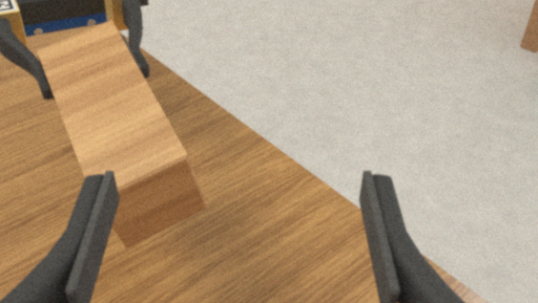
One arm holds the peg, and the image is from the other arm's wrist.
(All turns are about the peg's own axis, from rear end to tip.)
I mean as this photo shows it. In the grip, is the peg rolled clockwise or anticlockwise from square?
Anticlockwise
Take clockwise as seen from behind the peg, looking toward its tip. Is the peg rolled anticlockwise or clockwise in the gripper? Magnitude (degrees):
Clockwise, 15 degrees
